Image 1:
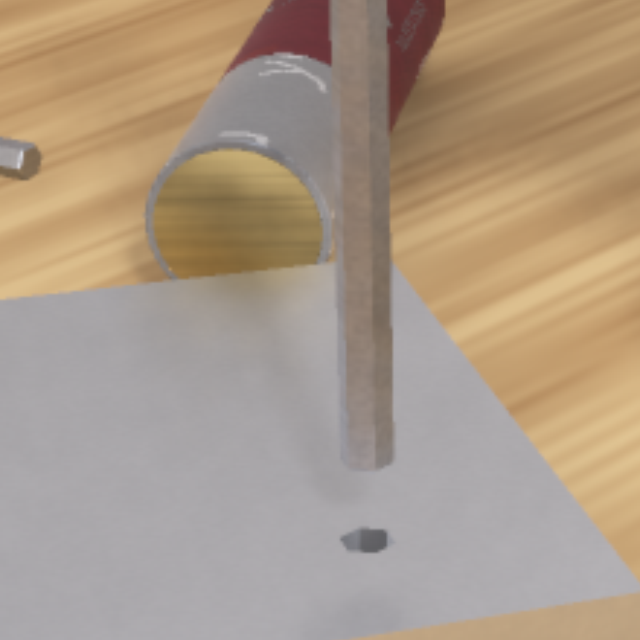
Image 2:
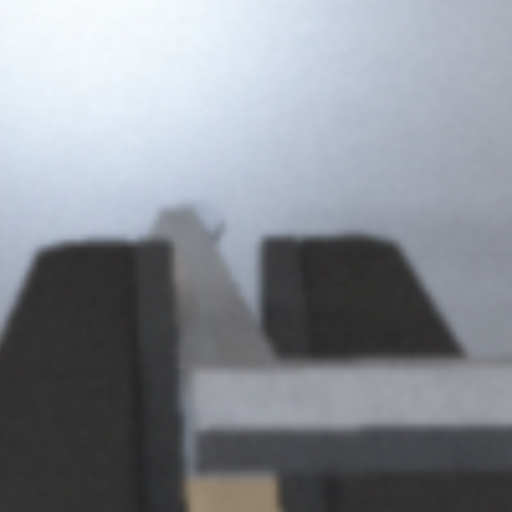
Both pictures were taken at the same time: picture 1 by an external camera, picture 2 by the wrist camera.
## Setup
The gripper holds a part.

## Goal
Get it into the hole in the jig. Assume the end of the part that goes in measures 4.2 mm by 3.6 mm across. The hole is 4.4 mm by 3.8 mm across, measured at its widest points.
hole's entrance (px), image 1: (367, 540)
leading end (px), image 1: (367, 462)
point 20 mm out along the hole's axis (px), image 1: (369, 302)
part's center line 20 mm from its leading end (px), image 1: (362, 219)
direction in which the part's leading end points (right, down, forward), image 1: [-0.03, 0.95, 0.32]
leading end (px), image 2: (178, 232)
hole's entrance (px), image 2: (195, 227)
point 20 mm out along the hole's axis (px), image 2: (211, 267)
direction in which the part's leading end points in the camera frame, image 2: [0.04, 0.07, 1.00]
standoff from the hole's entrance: 7.5 mm
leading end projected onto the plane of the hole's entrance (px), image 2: (173, 219)
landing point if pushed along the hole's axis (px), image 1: (366, 550)

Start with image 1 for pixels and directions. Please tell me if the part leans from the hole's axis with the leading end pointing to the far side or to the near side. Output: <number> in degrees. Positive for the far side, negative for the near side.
1

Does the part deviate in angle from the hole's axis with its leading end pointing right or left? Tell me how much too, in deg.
1° right

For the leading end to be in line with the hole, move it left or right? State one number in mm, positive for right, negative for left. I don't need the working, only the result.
0.1

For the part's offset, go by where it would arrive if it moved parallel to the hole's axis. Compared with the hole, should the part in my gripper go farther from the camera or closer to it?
It should go farther from the camera.

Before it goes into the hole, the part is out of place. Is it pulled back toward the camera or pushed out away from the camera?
Pulled back

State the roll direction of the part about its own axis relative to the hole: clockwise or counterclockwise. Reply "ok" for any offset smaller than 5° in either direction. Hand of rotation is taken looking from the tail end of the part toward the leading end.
ok

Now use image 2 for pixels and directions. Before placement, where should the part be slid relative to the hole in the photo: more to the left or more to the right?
It should be slid more to the right.
